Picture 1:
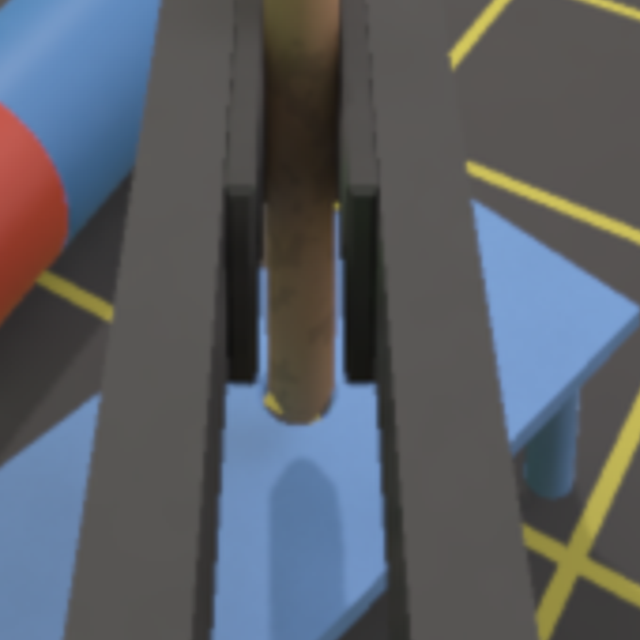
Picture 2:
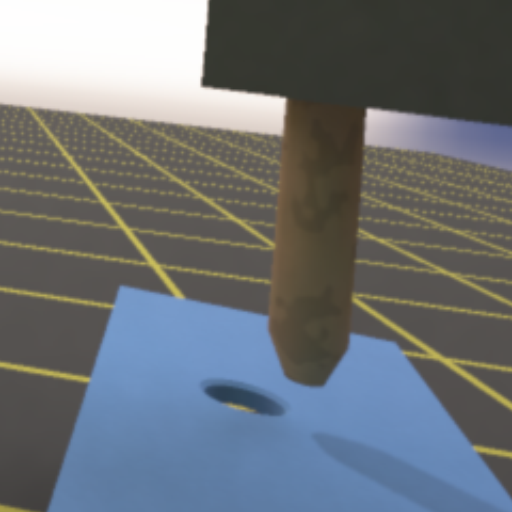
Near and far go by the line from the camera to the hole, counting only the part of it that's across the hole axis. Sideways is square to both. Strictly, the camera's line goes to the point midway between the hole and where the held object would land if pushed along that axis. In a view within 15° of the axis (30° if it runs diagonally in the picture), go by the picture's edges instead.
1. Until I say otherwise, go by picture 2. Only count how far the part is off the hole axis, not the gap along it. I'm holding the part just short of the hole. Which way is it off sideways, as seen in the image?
Right.

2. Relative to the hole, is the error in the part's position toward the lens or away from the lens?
Toward the lens

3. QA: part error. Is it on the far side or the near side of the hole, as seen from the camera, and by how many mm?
Near side, 3.2 mm
